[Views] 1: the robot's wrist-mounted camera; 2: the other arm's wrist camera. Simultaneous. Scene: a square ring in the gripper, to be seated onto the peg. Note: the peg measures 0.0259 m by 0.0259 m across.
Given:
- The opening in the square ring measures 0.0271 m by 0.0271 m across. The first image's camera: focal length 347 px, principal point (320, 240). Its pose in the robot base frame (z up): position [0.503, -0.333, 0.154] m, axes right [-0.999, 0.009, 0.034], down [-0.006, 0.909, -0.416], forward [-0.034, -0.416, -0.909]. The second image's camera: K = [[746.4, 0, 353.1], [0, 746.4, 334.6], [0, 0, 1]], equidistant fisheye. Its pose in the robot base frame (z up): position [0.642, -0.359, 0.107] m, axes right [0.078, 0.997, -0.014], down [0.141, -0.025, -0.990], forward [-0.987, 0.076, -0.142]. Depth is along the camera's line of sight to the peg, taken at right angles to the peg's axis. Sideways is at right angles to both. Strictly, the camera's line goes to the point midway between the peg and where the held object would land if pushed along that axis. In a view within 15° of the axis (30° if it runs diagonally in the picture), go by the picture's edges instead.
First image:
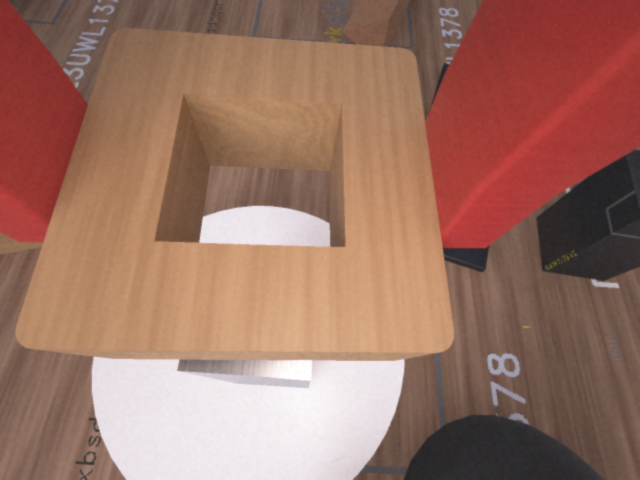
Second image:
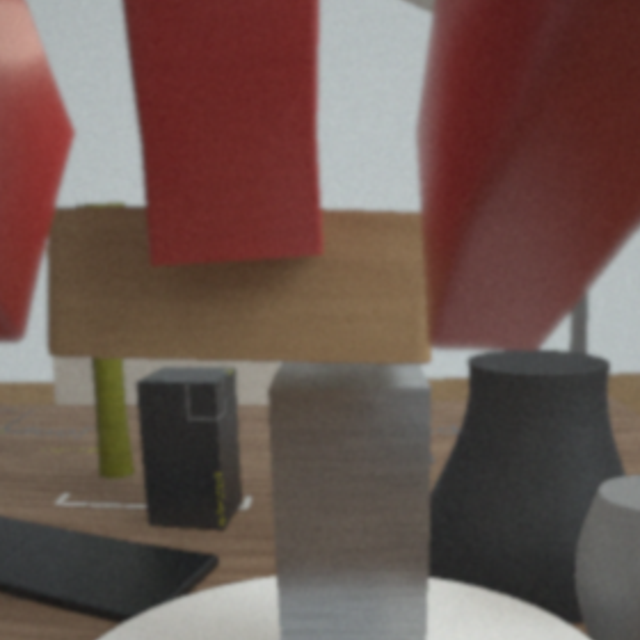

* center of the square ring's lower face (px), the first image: (267, 221)
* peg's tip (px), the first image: (253, 309)
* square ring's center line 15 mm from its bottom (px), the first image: (261, 185)
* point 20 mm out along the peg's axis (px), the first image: (235, 279)
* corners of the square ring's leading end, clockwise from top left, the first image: (155, 111), (386, 124), (407, 361), (98, 359)
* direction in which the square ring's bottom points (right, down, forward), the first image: [-0.08, 0.37, 0.92]
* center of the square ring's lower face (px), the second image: (248, 340)
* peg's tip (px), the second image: (349, 373)
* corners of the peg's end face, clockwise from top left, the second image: (281, 361), (416, 358), (431, 387), (267, 389)
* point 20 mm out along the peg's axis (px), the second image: (347, 258)
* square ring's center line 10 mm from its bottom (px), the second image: (249, 283)
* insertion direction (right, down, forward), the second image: [0.01, 0.99, 0.14]
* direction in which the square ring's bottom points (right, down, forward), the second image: [-0.03, 1.00, 0.10]
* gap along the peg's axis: 5.8 mm
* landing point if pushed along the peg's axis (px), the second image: (249, 372)
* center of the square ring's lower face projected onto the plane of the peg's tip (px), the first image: (269, 233)
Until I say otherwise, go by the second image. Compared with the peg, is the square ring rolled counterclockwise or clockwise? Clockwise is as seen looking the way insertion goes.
counterclockwise
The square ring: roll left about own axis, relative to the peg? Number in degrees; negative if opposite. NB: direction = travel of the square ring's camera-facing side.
-3
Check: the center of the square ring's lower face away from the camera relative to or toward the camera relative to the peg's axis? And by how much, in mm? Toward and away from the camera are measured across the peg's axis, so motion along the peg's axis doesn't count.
2.5 mm away
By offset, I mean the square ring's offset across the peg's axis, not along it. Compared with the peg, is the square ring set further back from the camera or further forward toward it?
Further back
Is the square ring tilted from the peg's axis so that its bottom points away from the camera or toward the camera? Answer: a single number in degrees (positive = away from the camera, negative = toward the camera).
-3
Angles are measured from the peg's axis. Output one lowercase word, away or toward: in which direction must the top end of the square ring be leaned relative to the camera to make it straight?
toward
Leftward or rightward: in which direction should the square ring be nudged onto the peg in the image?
Rightward
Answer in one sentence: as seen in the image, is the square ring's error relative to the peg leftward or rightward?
Its error is leftward.
